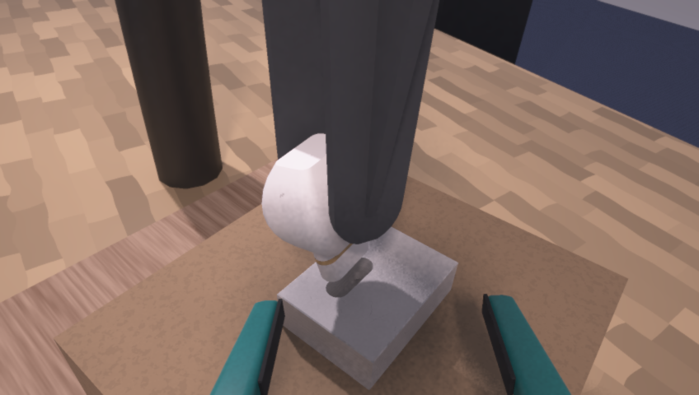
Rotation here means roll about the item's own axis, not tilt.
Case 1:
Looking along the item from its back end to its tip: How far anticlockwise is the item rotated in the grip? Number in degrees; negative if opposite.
+20.9
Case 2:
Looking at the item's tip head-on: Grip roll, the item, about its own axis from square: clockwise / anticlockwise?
Clockwise
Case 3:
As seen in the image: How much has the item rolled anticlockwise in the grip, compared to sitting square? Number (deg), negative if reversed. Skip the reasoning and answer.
+20.9
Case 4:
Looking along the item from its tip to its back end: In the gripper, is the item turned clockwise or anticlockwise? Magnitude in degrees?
Clockwise, 20.9°
